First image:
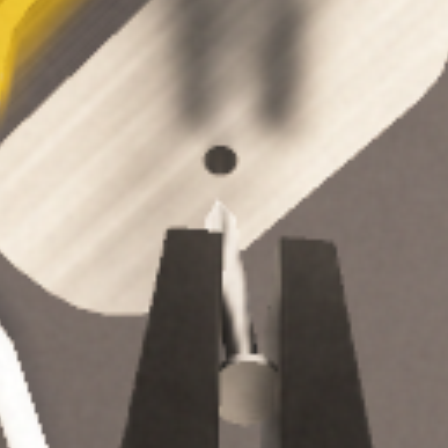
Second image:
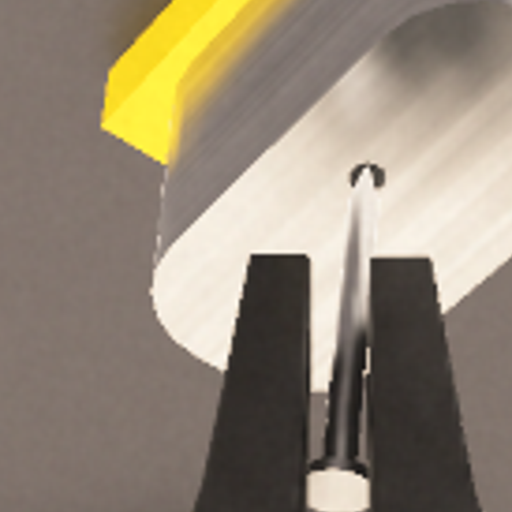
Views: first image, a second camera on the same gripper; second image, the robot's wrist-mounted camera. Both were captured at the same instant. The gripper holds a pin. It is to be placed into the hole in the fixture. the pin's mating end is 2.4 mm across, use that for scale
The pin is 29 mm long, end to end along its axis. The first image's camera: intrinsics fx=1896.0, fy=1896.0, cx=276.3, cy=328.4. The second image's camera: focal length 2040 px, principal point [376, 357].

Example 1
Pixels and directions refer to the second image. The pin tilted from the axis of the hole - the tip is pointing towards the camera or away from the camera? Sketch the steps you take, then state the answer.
Tip at [367, 168]
20 mm back along its center line: [347, 380]
If it were straight, that would be at [365, 359]
The difference has a component of 22.7 px away from the camera
At about 10.17 px/mm, that's 22.7 / 10.17 = 2.2 mm
Its tail end leans asin(2.2 / 20) = 6° that way, so its tip points towards the camera
Answer: towards
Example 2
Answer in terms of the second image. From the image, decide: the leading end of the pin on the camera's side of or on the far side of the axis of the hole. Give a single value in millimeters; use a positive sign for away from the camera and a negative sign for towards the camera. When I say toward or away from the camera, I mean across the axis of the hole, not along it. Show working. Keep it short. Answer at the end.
The second image: tip at [367, 168], hole at [367, 177]
The first image: tip at [218, 202], hole at [220, 160]
Let g be the gap along the axis, d the offset away from the second image's camera, and s the offset to the right in the second image
s ≈ 0.0 mm
In the second image it looks -0.7 mm out along the axis: 0.65 g + 0.76 d = -0.7
In the first image it looks 3.4 mm out along the axis: 0.52 g - 0.85 d - 0.07 s = 3.4
Solving: g = 2.1 mm, d = -2.7 mm
Answer: -2.7
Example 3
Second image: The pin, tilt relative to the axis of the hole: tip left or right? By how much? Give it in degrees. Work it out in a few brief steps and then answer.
Tip at [367, 168]
20 mm back along its center line: [347, 380]
If it were straight, that would be at [365, 359]
The difference has a component of 18.8 px left
At about 14.6 px/mm, that's 18.8 / 14.6 = 1.3 mm
Its tail end leans asin(1.3 / 20) = 4° that way, so its tip points right
Answer: right, 4°
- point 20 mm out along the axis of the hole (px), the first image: [219, 302]
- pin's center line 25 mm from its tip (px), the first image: [242, 360]
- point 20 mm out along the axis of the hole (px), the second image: [366, 364]
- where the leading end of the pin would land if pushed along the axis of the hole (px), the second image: [367, 150]
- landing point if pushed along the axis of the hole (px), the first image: [218, 188]
